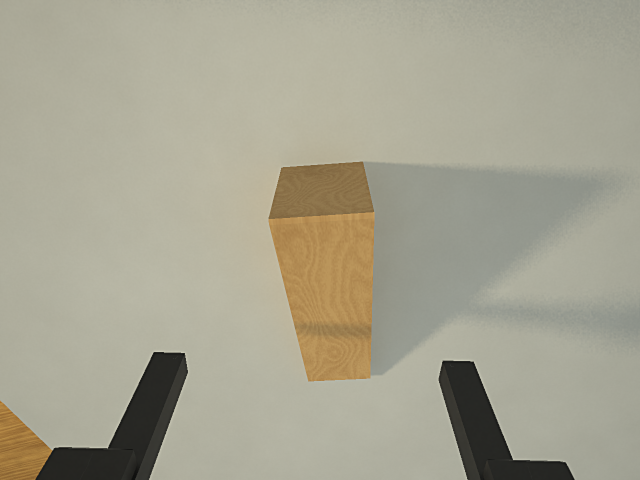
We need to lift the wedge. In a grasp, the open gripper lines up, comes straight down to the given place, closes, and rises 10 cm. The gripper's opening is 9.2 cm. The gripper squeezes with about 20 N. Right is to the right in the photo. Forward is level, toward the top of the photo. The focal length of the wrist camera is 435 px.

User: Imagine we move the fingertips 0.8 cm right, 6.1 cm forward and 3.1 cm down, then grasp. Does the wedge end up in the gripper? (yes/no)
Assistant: yes

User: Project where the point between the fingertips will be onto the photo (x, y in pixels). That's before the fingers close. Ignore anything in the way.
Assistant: (336, 175)

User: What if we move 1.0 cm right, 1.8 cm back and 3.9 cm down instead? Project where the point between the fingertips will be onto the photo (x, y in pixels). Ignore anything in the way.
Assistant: (336, 331)

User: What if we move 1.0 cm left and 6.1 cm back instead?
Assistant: (292, 468)

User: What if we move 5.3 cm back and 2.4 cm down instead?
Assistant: (315, 409)

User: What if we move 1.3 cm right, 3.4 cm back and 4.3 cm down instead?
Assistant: (342, 350)

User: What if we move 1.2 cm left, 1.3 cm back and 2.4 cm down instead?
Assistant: (287, 344)

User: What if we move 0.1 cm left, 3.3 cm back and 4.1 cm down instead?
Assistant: (313, 353)

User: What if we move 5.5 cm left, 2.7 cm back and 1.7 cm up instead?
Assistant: (162, 453)
